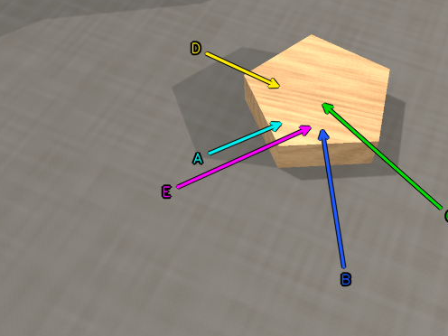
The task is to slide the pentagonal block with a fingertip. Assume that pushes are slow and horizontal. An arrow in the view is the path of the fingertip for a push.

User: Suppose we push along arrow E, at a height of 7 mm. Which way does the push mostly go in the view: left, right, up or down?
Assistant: right

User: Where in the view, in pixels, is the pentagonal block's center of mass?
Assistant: [318, 102]

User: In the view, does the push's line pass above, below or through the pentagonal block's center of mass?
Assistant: Below it

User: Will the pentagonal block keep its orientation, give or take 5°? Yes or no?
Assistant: No
